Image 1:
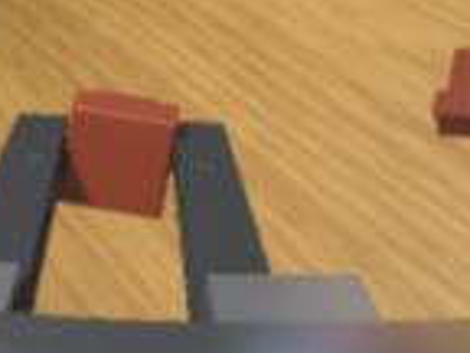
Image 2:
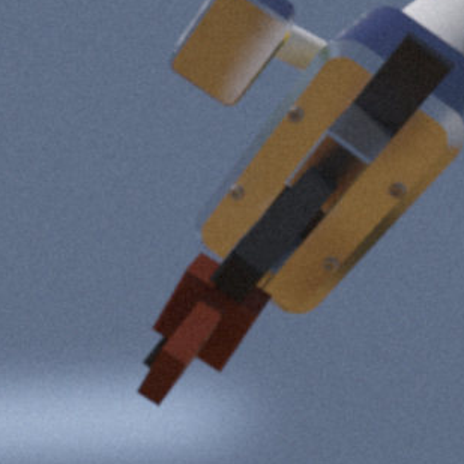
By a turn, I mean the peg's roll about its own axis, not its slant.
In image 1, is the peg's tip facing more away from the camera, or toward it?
Away
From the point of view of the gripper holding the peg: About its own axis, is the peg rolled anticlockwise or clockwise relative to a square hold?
Clockwise
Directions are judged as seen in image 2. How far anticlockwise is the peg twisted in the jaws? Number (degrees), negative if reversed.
6
